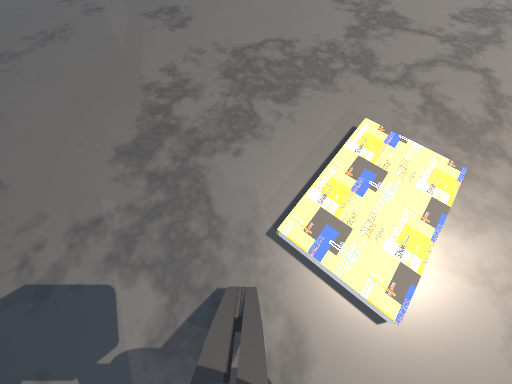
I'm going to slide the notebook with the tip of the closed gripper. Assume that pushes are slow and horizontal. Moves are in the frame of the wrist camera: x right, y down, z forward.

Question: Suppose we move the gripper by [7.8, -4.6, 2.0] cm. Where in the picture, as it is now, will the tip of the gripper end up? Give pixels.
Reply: [354, 214]

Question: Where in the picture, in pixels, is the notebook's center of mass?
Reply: [374, 199]

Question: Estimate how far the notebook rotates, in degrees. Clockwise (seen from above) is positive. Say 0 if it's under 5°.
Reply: 0
